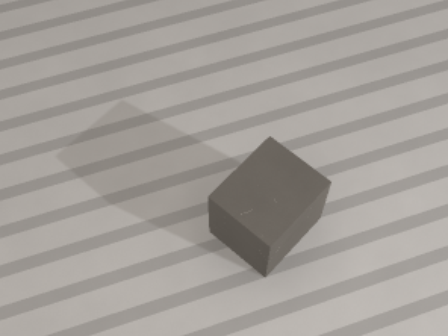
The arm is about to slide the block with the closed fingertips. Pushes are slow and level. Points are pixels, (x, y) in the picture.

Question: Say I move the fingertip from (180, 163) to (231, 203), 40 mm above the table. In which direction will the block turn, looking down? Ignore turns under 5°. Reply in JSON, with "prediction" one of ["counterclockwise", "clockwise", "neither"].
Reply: {"prediction": "counterclockwise"}
